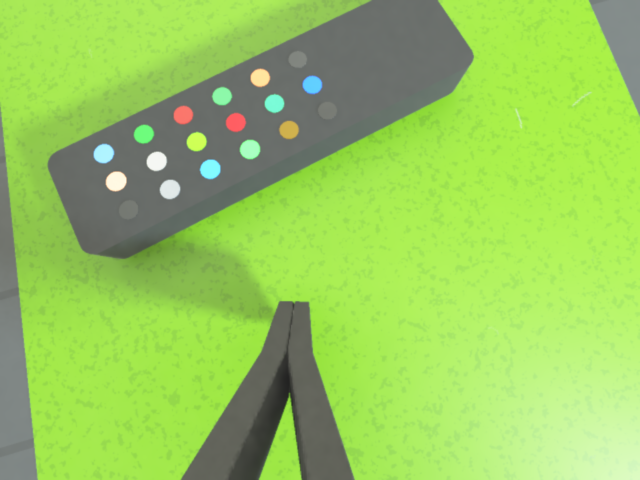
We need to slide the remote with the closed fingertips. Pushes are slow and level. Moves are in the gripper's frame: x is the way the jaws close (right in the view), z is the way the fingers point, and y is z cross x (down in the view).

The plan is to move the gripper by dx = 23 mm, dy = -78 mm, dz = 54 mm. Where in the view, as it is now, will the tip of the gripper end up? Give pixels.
(358, 76)

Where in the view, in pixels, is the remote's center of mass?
(268, 120)

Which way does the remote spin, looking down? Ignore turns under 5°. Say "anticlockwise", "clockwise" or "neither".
anticlockwise

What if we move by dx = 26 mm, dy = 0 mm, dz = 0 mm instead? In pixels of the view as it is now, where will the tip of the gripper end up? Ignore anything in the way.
(370, 324)

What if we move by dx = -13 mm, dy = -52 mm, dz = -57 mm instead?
(133, 297)
